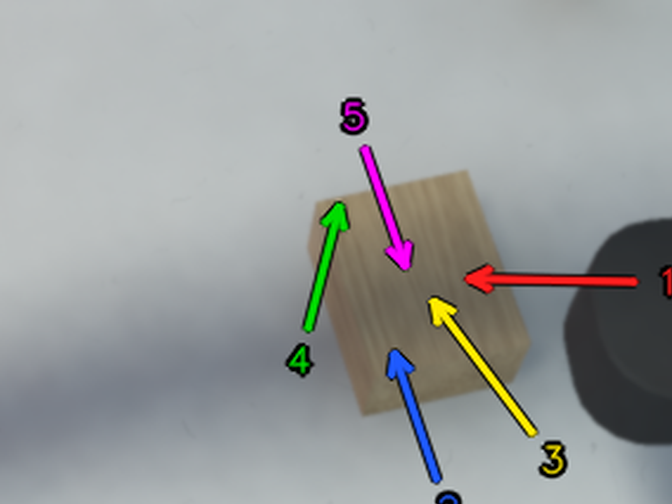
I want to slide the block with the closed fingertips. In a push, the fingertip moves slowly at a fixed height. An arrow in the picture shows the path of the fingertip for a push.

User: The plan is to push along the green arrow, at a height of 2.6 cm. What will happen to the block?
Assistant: It slides, and turns clockwise by about 20° (seen from above).
